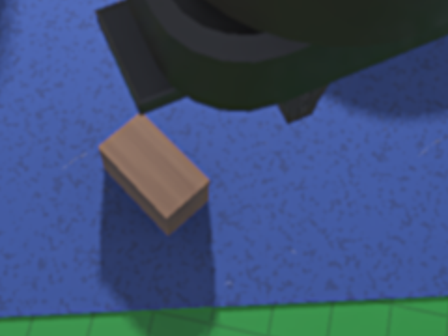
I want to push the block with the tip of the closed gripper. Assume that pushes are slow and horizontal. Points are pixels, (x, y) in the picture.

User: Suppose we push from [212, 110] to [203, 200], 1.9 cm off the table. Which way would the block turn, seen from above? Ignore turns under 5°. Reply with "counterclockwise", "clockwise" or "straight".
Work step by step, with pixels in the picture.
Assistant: In the picture, it goes mostly down.
The center of mass is at [154, 173].
The push's line passes right of the center of mass.
Pushing down, right of the center of mass, turns it clockwise.
Answer: clockwise
